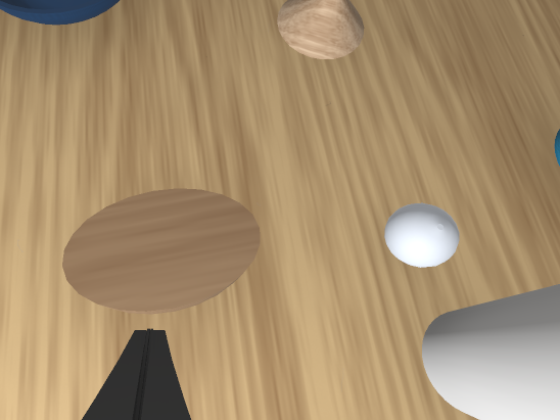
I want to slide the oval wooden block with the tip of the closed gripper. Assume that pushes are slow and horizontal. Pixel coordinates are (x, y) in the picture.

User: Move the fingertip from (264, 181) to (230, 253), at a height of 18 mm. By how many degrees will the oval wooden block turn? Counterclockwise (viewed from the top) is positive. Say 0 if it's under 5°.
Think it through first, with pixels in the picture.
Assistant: In the picture, it goes mostly down.
The center of mass is at (164, 252).
The push's line passes right of the center of mass.
Pushing down, right of the center of mass, turns it clockwise.
Answer: -33
